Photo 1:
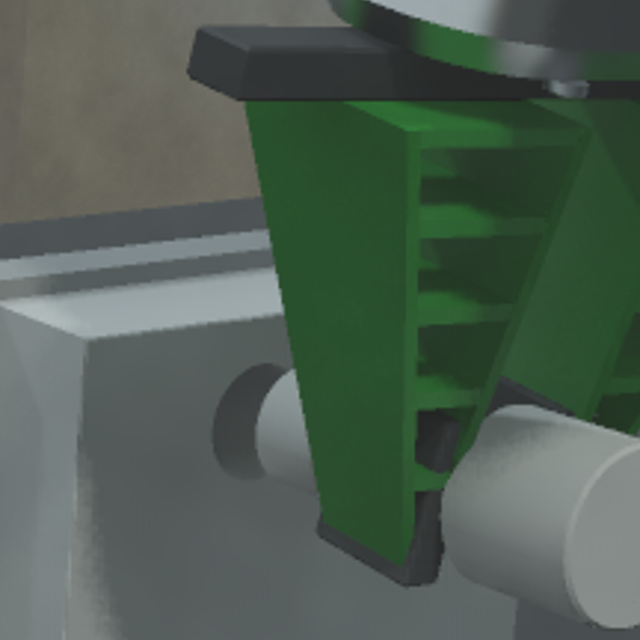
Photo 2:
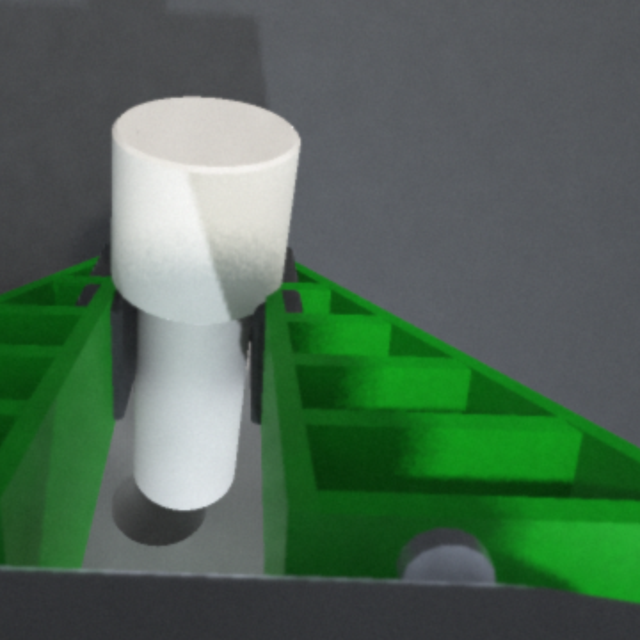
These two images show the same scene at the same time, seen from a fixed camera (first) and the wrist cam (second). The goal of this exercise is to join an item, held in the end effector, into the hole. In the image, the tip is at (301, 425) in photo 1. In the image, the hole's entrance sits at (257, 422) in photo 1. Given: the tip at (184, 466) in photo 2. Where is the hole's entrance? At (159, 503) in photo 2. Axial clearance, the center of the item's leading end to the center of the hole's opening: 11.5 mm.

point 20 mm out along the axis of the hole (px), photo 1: (368, 465)
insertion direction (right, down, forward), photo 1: [-0.57, -0.19, 0.80]
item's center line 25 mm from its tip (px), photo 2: (193, 331)
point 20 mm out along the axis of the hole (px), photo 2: (163, 406)
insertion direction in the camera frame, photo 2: [-0.07, 0.91, 0.42]
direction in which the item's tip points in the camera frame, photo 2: [-0.08, 0.89, 0.45]
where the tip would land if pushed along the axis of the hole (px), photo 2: (181, 520)
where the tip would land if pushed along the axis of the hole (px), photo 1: (239, 401)
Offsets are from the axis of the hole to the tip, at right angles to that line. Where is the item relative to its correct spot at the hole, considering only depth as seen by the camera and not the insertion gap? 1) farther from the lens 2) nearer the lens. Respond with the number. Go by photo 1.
2
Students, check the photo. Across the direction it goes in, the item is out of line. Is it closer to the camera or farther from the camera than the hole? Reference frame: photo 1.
Closer
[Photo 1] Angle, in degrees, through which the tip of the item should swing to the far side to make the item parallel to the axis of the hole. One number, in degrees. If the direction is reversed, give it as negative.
-1
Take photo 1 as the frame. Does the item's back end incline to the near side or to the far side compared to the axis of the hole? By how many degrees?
near side, 1°
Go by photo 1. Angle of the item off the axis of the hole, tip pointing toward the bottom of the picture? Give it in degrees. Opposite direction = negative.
+2
